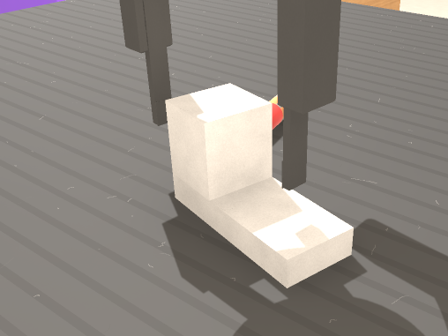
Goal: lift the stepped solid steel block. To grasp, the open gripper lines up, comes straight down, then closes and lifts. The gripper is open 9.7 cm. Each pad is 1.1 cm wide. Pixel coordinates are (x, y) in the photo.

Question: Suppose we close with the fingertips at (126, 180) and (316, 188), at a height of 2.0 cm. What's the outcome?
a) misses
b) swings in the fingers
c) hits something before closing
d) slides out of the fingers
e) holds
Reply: d
